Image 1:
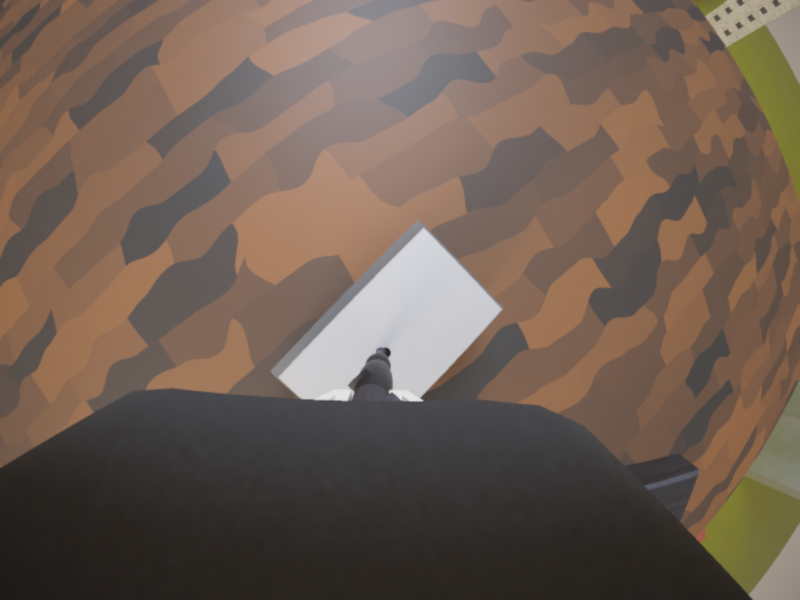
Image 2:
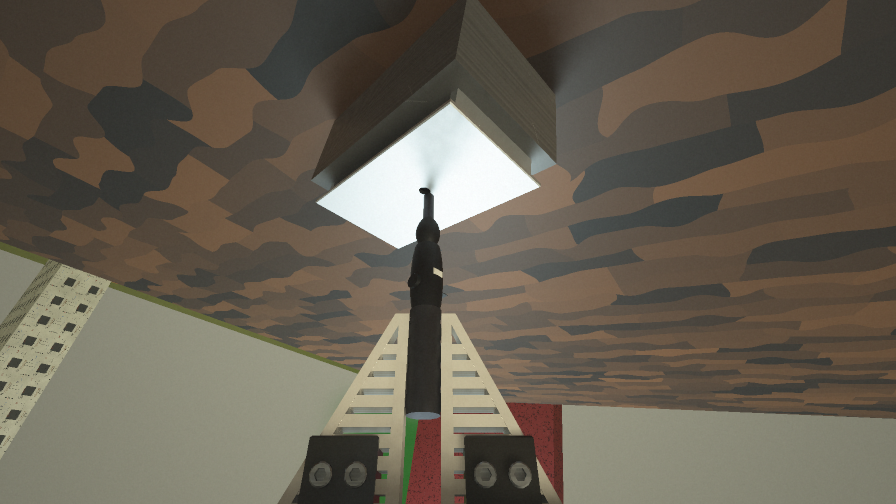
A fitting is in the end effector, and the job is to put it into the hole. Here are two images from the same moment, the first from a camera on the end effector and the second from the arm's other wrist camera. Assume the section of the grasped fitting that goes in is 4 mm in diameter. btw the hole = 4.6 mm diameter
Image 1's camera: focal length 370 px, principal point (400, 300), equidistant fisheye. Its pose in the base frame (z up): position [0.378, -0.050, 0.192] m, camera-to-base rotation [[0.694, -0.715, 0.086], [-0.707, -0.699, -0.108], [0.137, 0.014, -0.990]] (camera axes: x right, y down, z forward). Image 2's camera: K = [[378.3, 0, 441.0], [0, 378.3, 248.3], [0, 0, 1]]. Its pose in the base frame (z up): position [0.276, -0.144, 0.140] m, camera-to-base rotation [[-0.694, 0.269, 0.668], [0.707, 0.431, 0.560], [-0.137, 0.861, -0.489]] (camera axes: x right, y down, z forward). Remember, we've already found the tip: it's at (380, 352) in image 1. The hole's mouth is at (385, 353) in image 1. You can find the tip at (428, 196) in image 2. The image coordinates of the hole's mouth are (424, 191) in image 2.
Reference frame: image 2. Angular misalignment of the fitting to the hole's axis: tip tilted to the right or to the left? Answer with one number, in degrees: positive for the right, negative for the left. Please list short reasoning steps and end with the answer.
Tip at (428, 196)
50 mm back along its center line: (425, 314)
If it were straight, that would be at (404, 320)
The difference has a component of 18.8 px to the right
At about 3.18 px/mm, that's 18.8 / 3.18 = 5.9 mm
Its back end leans asin(5.9 / 50) = 7° that way, so its tip points to the left
Answer: -7
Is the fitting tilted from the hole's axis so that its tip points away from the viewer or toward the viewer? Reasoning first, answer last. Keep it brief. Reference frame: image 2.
If it were straight, the fitting would be seen about 53° from end-on
It's seen about 46° from end-on
Its back end leans 53 - 46 = 7° toward the viewer, so its tip points away from the viewer
Answer: Away
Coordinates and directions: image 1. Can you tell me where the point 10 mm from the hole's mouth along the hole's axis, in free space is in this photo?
(388, 357)
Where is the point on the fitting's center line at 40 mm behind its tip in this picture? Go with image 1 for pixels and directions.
(373, 389)
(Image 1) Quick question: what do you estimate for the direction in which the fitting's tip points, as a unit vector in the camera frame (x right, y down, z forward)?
[0.00, -0.12, 0.99]
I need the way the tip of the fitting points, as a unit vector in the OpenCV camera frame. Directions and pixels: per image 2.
[0.00, -0.81, 0.59]
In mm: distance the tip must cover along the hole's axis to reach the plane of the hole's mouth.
1.8 mm
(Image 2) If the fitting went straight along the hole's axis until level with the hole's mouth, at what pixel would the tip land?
(429, 192)
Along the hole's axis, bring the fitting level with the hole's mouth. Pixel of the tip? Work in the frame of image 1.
(380, 351)
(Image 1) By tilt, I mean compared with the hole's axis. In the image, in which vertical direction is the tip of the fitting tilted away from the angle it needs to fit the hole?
Up
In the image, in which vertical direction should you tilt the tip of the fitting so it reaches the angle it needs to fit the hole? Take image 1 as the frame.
Down
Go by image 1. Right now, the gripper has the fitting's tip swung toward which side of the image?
Right
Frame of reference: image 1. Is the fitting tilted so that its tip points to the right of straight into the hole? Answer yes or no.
yes
